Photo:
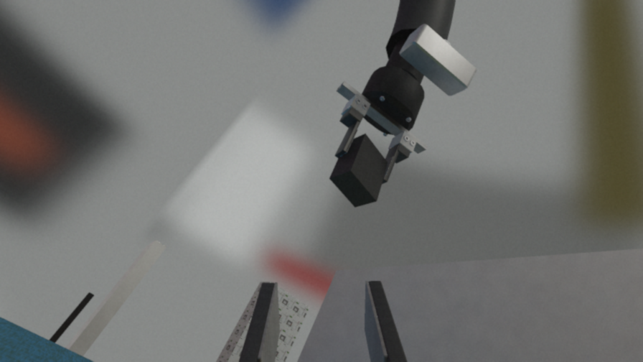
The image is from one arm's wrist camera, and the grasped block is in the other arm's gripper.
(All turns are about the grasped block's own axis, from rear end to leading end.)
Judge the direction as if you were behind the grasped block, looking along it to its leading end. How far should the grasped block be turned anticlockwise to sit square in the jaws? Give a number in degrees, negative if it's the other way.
-16

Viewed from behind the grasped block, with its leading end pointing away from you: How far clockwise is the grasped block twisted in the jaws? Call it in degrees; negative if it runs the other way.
-16

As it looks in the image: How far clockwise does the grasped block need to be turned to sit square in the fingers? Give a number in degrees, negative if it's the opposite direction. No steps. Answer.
-16
